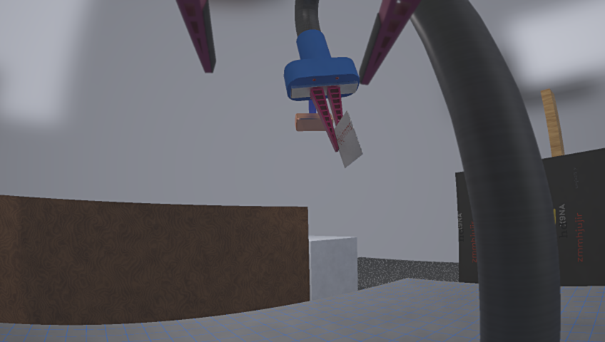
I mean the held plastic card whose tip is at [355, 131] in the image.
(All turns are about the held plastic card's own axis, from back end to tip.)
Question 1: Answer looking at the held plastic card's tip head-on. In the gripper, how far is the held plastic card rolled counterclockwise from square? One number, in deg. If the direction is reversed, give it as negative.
9
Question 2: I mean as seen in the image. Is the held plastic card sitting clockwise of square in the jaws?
no
